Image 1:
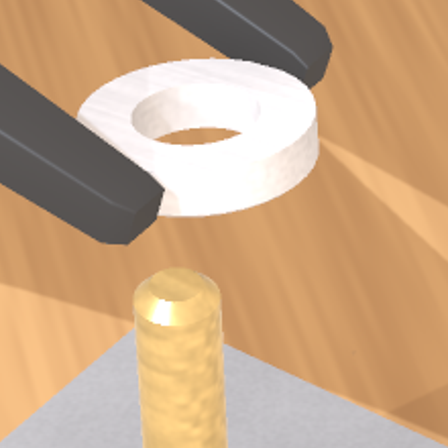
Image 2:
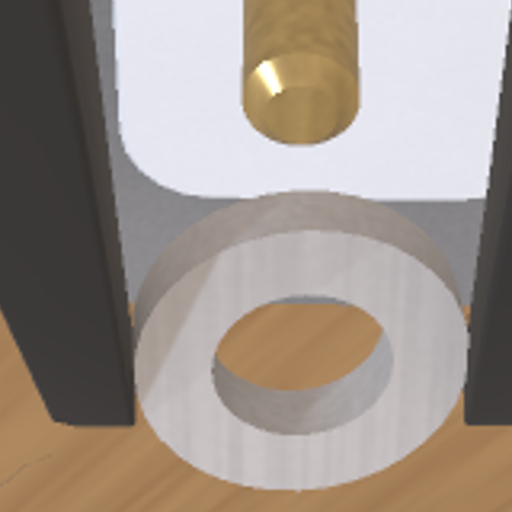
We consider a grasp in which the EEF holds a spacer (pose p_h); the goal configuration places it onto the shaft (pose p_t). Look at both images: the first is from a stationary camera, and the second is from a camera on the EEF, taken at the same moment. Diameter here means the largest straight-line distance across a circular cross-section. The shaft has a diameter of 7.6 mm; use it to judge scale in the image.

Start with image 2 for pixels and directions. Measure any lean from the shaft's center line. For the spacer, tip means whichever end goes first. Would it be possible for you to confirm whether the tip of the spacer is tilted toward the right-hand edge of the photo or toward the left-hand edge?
It is tilted toward the left-hand edge.
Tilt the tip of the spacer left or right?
Right
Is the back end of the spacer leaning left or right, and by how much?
Right, 5.0°
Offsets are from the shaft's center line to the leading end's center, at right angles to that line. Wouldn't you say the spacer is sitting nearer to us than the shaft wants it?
No
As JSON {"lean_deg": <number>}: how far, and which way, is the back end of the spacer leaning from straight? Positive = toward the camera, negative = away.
{"lean_deg": 5.9}
